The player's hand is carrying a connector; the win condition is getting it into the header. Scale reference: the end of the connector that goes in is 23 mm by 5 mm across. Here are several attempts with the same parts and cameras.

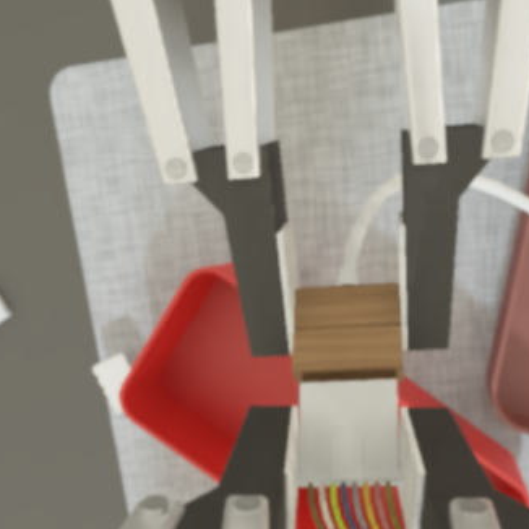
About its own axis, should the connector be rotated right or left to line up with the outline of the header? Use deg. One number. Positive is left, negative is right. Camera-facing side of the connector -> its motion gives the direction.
0.0

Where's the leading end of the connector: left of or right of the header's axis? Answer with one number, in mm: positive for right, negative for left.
0.1

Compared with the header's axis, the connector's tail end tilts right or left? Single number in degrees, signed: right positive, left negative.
0.2
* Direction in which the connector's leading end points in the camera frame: [0.02, -0.92, 0.38]

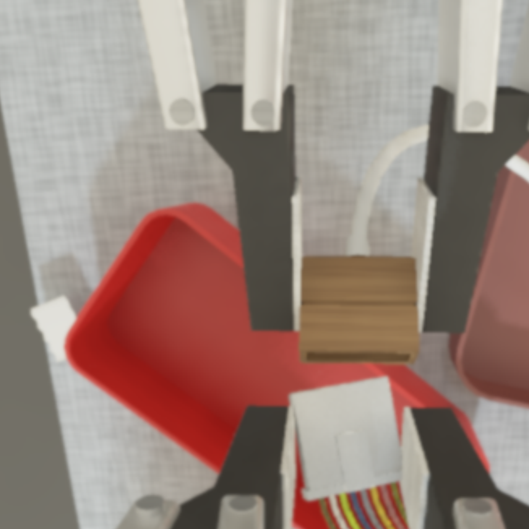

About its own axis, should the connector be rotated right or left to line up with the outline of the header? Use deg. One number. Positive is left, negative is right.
10.2

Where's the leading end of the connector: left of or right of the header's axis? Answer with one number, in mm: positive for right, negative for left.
-4.6

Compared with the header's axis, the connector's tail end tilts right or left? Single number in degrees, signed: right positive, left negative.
10.2
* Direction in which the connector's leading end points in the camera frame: [-0.18, -0.98, -0.01]

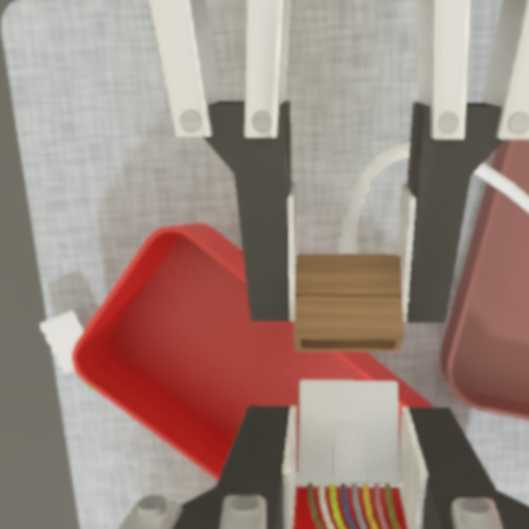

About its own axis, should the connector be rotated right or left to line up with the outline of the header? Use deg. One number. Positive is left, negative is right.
0.0

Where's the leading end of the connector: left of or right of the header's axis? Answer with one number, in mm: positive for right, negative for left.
0.0

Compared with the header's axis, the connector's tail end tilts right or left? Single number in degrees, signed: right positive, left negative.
0.0
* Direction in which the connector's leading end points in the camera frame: [0.01, -0.94, 0.34]

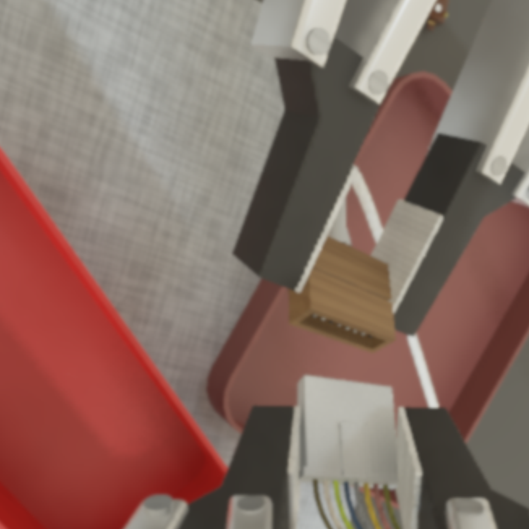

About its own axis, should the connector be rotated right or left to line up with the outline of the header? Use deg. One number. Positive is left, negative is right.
-16.1

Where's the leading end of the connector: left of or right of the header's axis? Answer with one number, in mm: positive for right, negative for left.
-0.5

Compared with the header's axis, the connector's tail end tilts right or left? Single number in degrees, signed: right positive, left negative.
0.0
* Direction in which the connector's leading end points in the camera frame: [-0.04, -0.92, 0.40]
